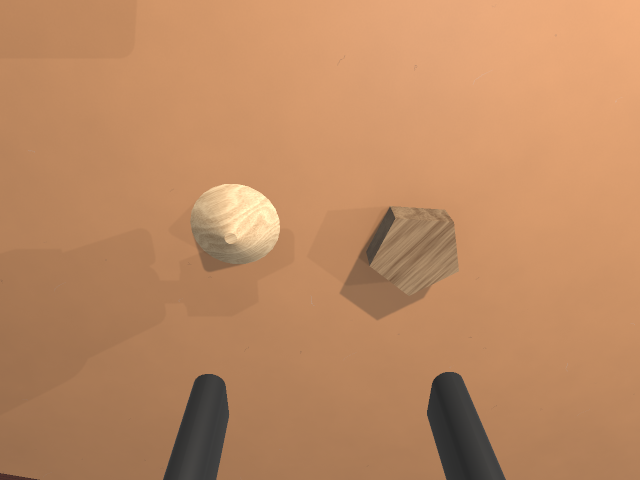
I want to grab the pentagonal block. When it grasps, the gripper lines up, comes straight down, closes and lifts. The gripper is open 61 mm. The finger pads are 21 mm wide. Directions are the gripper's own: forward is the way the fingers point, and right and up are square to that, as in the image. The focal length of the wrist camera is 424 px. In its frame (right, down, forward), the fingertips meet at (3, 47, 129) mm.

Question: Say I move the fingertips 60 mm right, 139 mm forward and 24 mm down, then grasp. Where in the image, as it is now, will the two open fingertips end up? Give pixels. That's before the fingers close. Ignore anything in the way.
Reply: (365, 247) and (462, 247)

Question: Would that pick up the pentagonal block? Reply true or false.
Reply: true

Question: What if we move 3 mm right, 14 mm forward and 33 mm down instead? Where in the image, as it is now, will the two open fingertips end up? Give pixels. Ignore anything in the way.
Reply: (251, 431) and (416, 429)

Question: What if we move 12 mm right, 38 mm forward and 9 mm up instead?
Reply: (275, 297) and (437, 297)

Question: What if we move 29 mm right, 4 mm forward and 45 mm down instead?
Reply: (321, 476) and (487, 474)

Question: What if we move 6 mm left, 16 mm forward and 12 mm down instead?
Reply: (222, 385) and (397, 383)

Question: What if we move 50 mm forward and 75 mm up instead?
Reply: (233, 110) and (420, 111)
